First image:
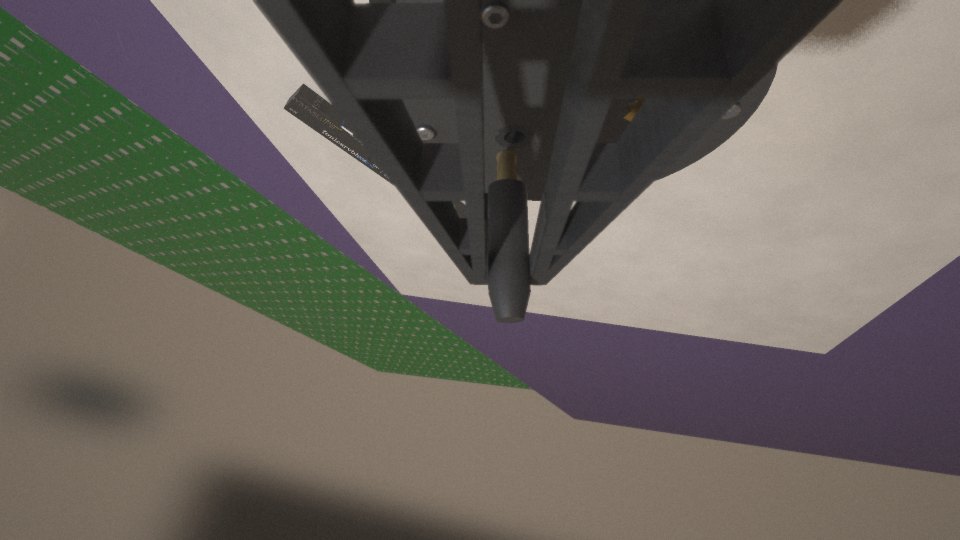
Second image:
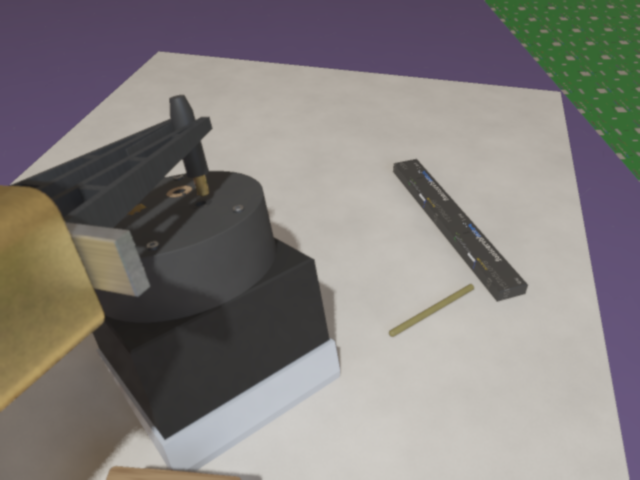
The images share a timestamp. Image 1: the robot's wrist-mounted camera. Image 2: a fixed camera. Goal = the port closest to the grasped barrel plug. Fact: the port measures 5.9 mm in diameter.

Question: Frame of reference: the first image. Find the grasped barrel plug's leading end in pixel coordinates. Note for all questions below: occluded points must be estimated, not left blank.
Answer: (506, 153)

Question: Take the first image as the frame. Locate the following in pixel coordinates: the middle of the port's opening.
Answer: (514, 137)

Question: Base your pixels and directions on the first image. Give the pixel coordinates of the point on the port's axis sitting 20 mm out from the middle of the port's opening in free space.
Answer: (516, 202)

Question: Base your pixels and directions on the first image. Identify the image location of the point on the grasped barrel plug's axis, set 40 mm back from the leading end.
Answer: (509, 292)

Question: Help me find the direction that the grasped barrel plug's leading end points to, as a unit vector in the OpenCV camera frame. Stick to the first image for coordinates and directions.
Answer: [0.00, -0.95, 0.32]

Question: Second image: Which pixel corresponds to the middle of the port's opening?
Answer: (200, 203)

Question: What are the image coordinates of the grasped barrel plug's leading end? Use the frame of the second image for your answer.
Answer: (203, 194)

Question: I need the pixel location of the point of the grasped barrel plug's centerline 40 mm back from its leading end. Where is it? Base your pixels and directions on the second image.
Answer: (181, 112)

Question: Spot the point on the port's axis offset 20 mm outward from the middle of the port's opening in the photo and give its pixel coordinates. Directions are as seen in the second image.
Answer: (189, 164)

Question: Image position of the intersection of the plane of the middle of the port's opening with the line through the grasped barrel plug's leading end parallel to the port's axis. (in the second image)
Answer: (206, 202)

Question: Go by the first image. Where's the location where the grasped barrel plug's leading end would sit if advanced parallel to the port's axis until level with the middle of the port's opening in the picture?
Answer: (506, 140)

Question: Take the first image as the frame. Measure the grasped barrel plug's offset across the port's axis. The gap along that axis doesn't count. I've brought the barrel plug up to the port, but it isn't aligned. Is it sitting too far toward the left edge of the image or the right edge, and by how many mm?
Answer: The left edge, 2.3 mm

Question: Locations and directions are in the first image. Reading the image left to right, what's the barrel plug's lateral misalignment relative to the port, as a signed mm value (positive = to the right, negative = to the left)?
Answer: -2.3 mm
